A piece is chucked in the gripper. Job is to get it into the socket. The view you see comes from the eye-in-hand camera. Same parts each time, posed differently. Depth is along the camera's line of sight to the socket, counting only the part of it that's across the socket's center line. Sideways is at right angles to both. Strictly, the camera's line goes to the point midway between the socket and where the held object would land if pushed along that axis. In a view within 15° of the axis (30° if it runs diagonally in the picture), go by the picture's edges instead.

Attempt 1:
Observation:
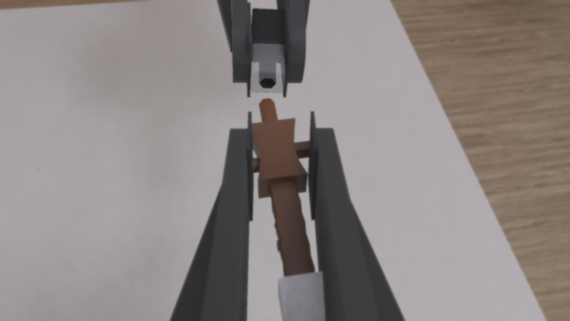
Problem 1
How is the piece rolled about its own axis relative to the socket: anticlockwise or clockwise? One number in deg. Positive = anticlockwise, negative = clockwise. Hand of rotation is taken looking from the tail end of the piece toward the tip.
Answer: 3
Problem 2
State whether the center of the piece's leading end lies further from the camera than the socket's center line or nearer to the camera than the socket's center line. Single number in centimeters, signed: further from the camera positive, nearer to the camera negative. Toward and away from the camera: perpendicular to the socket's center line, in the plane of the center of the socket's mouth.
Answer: 0.1
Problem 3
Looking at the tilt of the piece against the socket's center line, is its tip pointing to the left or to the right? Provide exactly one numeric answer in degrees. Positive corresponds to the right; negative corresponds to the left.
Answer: -8
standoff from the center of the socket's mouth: 0.5 cm

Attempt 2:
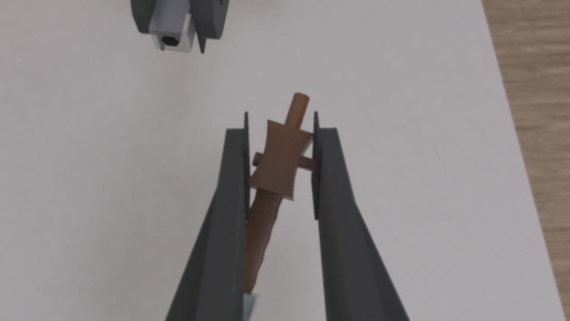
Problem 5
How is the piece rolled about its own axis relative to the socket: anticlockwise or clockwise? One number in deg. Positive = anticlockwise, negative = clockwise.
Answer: 0
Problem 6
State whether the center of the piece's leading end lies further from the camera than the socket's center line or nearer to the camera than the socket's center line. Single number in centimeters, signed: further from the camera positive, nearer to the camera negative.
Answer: 0.7
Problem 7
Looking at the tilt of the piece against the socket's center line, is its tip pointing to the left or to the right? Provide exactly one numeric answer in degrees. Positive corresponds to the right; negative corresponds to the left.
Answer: 8
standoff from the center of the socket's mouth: 0.3 cm

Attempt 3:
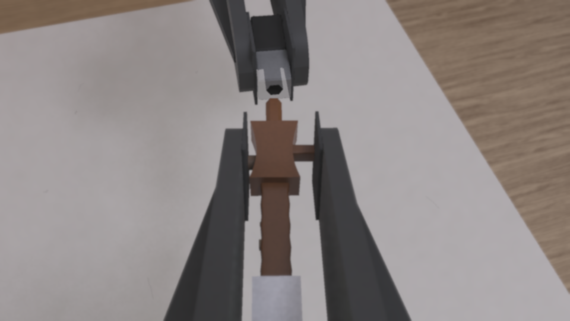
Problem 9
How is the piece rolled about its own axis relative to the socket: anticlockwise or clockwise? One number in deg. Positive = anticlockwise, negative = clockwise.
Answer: 0
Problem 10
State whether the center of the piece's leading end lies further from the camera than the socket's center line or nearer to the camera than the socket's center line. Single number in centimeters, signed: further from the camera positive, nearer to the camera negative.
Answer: -0.1
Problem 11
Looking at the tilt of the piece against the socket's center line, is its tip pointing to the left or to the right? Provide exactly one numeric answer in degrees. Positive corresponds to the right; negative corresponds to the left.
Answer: 5
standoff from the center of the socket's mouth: 0.5 cm

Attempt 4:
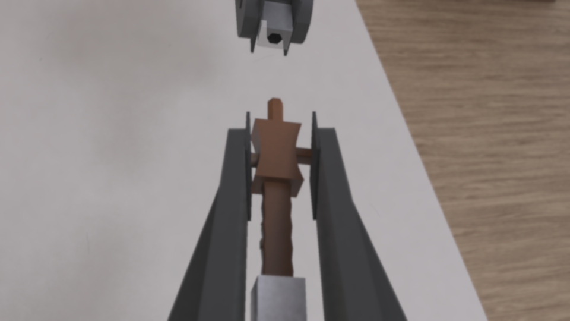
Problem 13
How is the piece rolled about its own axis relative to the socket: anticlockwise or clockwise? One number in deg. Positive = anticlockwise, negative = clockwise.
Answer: 0
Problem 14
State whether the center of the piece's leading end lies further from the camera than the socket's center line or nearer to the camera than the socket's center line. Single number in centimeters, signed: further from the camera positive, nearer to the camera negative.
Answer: 0.0
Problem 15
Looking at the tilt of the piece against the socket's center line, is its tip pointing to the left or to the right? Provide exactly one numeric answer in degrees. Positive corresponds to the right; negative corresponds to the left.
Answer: 0
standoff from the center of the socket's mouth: 2.2 cm

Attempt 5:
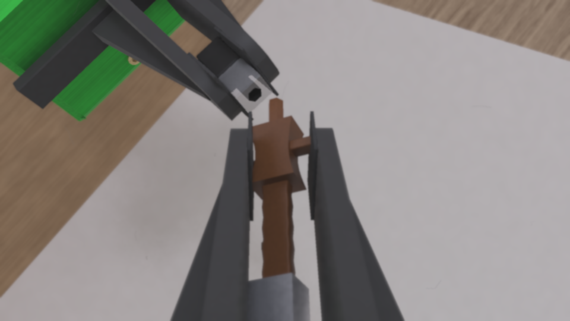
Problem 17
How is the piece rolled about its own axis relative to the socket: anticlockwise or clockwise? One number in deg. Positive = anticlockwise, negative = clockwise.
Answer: -3
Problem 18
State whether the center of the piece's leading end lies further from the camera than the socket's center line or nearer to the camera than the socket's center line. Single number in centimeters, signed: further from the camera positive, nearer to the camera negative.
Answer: 0.0
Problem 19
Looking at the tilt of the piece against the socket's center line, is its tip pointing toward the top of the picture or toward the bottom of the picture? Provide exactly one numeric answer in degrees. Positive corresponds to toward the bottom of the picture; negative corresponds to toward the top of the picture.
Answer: -33
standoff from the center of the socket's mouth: 0.7 cm

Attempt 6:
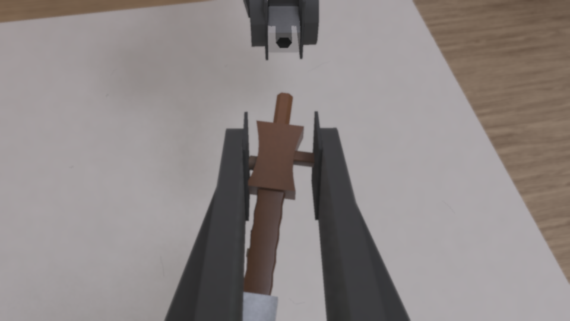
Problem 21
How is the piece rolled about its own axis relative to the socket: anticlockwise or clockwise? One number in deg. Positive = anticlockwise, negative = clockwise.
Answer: 0
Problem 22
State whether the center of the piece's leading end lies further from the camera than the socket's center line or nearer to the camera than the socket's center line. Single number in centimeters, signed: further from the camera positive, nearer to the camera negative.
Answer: -0.2
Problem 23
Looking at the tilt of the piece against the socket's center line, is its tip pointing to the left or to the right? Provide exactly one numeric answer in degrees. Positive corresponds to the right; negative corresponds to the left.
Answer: 9
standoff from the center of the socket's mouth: 2.0 cm

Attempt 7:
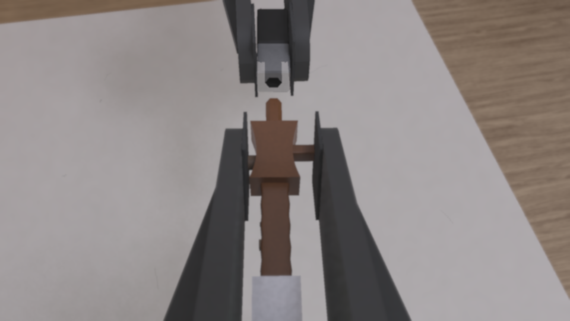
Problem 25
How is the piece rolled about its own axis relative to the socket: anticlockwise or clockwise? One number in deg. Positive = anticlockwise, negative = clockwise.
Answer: 0
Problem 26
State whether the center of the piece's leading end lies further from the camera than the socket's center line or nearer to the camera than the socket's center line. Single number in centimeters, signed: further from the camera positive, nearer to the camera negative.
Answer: 0.0
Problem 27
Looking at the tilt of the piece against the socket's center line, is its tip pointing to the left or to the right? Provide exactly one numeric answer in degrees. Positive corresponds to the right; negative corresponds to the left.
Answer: 0
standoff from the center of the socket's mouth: 0.6 cm

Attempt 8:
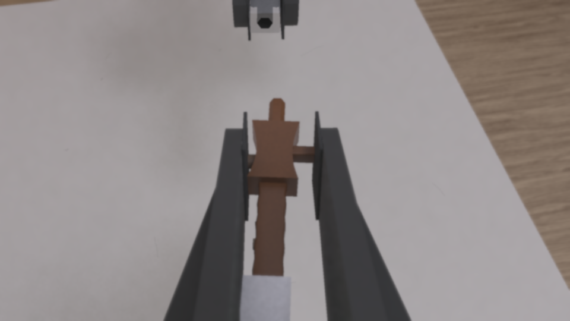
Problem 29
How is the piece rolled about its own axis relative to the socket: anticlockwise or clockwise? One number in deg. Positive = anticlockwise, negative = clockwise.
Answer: 0
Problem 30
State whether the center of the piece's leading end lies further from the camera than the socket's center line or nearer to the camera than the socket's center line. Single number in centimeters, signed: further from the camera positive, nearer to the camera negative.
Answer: 0.1
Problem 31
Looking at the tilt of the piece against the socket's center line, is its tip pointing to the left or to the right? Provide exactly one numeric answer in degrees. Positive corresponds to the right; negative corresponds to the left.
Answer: 3
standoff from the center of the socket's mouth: 2.7 cm
